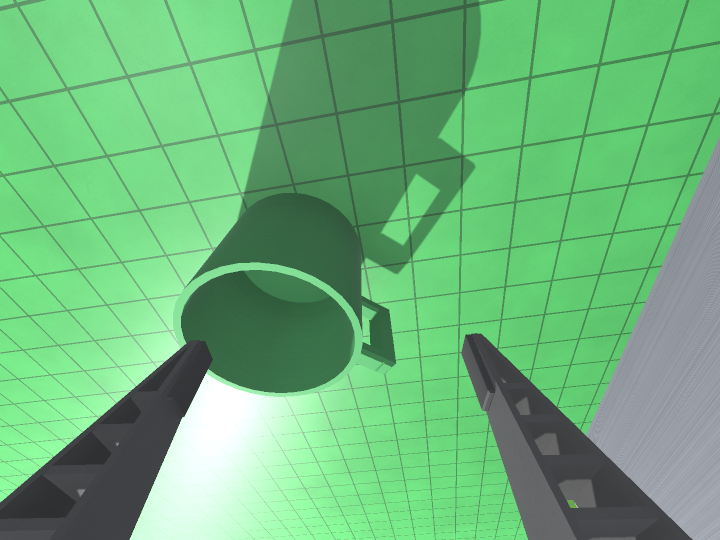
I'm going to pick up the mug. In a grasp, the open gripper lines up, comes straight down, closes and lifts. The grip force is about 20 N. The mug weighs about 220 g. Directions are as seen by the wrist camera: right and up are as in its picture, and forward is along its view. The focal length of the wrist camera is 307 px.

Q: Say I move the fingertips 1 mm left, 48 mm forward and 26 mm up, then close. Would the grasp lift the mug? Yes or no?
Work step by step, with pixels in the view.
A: Open fingertips: (255, 273) and (429, 269)
Their height above the table: 56 mm
Way in: clear.
The fingers overlap it by 25 mm from their tips.
Width at the pads: 9 mm
Once gripped, the pads press on it head-on.
Weight: about 220 g
Center of mass: (297, 286), 39 mm horizontally from the middle of where it's gripped
The pads can hold that.
Answer: Yes
